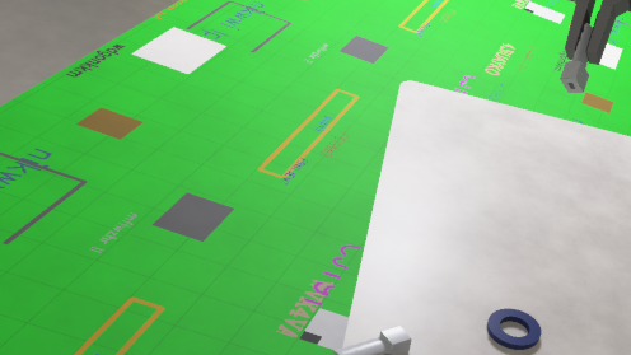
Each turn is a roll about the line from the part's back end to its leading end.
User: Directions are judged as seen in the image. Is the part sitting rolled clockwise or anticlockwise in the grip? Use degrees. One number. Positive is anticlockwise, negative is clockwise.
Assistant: +18
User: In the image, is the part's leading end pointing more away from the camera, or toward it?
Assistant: Toward
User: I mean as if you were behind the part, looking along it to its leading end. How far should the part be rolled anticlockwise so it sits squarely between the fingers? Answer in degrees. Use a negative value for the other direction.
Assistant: +18
